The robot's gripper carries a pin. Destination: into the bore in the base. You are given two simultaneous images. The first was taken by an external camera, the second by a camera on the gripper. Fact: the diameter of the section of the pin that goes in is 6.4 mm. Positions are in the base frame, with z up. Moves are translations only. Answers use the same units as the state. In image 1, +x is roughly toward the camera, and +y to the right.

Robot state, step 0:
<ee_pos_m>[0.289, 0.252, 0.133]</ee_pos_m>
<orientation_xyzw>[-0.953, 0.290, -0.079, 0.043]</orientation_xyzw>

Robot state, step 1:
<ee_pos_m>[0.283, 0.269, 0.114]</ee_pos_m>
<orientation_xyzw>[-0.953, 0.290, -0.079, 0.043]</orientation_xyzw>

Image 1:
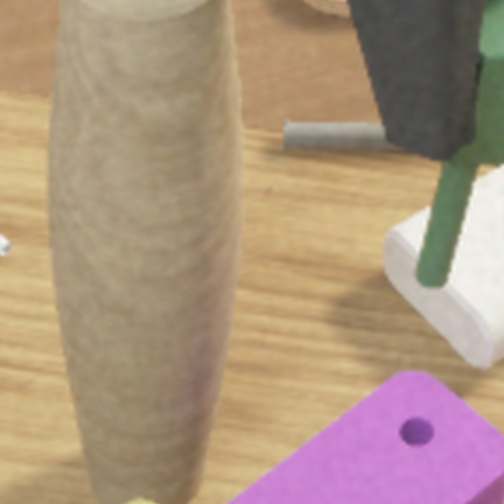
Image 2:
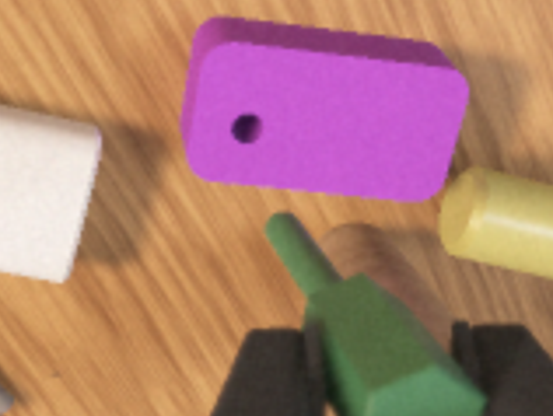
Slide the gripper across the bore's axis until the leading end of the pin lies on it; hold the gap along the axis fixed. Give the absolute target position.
[0.283, 0.269, 0.114]
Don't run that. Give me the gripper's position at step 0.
[0.289, 0.252, 0.133]
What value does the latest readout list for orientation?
[-0.953, 0.290, -0.079, 0.043]
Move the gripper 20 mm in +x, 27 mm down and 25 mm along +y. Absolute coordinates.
[0.303, 0.294, 0.087]
